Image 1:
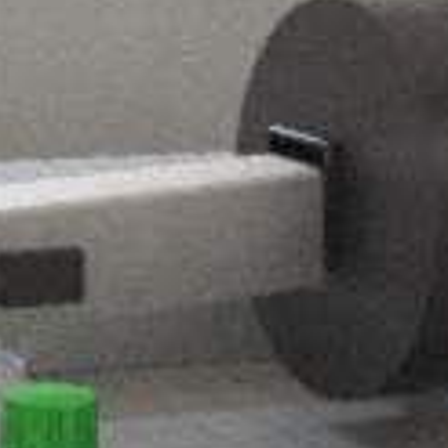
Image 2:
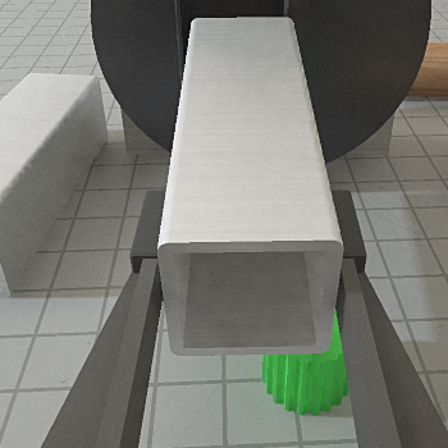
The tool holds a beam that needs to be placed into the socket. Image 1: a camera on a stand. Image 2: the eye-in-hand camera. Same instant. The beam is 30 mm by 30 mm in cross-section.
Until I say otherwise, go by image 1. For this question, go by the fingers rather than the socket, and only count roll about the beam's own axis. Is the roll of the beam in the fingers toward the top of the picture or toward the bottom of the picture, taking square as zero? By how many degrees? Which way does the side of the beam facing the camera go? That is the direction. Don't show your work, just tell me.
0°

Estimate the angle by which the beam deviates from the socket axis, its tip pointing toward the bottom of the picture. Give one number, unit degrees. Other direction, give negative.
-4

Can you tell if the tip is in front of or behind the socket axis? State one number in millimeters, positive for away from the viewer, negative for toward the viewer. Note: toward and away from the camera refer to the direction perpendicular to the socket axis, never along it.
-2

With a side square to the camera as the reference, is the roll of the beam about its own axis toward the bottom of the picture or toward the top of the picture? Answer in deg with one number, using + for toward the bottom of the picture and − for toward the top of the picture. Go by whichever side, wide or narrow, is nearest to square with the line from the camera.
+14

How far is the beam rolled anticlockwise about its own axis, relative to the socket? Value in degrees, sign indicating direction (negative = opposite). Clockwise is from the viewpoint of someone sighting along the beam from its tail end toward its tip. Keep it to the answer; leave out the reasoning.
0

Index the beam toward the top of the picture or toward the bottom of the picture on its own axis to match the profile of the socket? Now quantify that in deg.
0°

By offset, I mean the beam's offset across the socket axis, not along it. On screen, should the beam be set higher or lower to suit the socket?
higher

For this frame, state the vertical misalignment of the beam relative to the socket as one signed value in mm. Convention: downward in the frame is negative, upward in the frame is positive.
-5 mm
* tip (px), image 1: (292, 218)
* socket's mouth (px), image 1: (293, 197)
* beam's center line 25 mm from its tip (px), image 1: (205, 230)
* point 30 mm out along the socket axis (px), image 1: (187, 202)
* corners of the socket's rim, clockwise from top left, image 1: (268, 131), (325, 147), (319, 266), (263, 244)
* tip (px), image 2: (242, 64)
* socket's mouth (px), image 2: (232, 47)
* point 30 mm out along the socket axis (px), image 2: (229, 89)
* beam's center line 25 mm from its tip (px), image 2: (244, 106)
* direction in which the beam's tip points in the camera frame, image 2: [-0.02, -0.60, 0.80]
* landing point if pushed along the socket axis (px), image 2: (242, 62)
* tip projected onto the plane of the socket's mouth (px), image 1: (298, 218)
